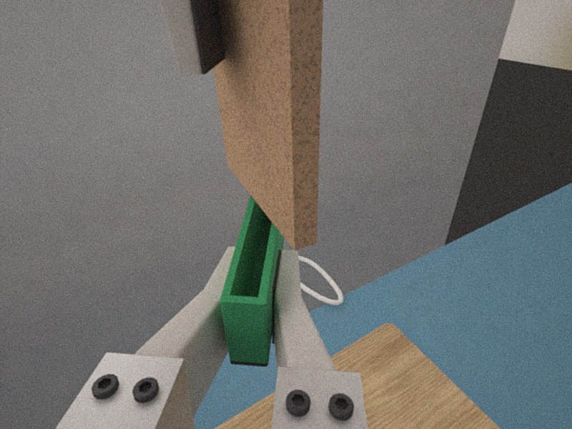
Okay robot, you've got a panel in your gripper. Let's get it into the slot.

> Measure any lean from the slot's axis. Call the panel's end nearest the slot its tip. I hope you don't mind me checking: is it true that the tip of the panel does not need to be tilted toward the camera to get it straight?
Yes

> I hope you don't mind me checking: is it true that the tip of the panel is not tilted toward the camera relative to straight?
No

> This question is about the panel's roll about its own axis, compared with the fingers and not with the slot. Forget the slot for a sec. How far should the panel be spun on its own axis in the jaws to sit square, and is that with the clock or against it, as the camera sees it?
30 degrees with the clock

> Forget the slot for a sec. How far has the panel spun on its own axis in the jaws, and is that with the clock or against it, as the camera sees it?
30 degrees against the clock

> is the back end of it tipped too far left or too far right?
left

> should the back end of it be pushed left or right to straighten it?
right

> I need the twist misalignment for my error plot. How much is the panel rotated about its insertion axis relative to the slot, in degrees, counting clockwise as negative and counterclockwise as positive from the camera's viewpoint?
30°

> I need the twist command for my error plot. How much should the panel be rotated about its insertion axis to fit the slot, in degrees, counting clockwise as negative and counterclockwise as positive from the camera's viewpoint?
-30°

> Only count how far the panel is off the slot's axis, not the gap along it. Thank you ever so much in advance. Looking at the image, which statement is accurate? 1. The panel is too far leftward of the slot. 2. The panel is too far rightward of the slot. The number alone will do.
2

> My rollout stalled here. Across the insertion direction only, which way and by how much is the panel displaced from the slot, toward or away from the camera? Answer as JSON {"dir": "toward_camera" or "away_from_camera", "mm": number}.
{"dir": "away_from_camera", "mm": 9.3}

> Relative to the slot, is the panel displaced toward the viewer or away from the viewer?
Away from the viewer

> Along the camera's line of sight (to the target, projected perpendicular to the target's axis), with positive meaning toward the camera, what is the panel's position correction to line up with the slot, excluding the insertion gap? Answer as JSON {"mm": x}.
{"mm": 9.3}
